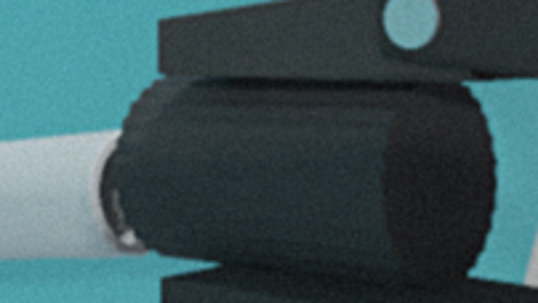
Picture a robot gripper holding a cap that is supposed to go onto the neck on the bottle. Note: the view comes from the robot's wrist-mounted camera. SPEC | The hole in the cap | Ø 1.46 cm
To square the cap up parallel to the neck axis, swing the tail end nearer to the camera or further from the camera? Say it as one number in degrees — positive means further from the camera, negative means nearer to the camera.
1
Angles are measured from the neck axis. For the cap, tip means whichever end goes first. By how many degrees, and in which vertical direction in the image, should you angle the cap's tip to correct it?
6° down
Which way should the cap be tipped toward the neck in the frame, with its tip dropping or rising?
dropping
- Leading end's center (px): (178, 165)
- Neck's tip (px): (135, 192)
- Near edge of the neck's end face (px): (90, 196)
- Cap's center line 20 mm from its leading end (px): (339, 175)
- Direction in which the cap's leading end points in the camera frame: [-0.70, 0.04, 0.71]
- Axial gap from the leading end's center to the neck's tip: 6 mm
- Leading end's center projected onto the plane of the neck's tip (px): (135, 168)
